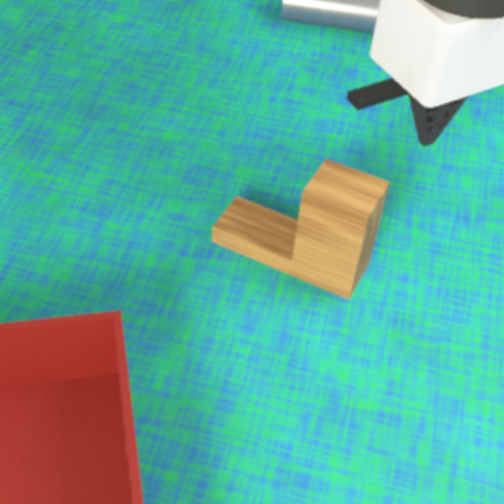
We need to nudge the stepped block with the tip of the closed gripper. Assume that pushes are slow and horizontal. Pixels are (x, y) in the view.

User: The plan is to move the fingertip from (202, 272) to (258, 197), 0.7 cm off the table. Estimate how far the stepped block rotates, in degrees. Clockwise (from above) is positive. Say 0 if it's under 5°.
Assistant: 40
